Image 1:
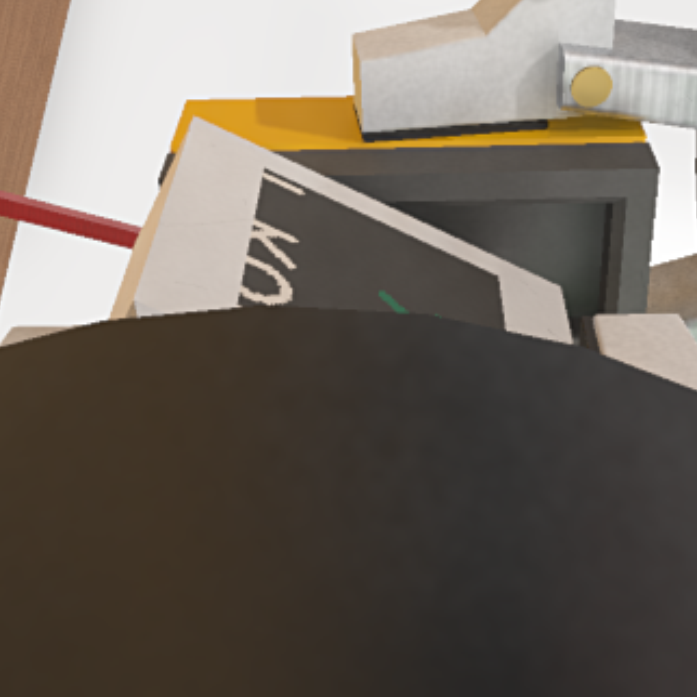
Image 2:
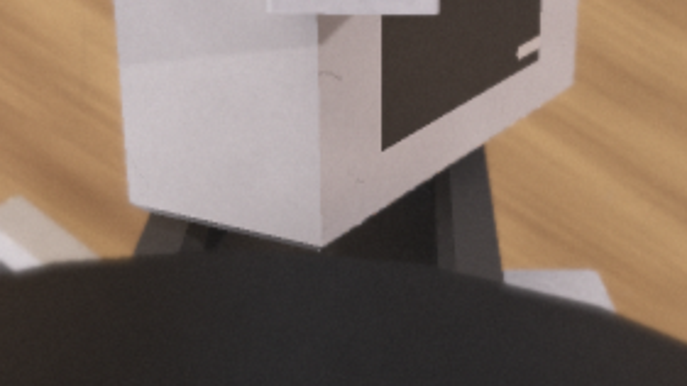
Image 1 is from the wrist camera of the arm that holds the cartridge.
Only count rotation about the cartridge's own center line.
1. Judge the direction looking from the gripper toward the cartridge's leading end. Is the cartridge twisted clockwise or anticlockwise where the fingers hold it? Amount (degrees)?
29° clockwise
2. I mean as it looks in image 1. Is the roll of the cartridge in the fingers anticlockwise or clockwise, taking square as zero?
Clockwise
